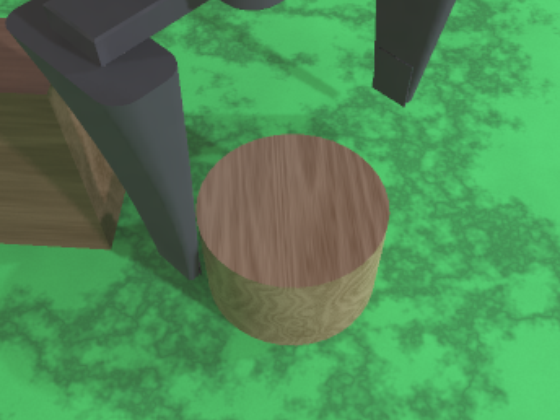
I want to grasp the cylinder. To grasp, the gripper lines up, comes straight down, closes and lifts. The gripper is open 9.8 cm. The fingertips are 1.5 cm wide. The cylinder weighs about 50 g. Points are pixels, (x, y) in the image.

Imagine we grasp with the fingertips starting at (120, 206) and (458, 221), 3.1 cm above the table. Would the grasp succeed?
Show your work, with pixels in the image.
Way in: clear.
The fingers overlap it by 0.4 cm from their tips.
Width at the pads: 5.4 cm
Once gripped, the pads press on it head-on.
Weight: about 50 g
Center of mass: (291, 240), 0.1 cm horizontally from the middle of where it's gripped
The pads can hold that.
Answer: Yes.
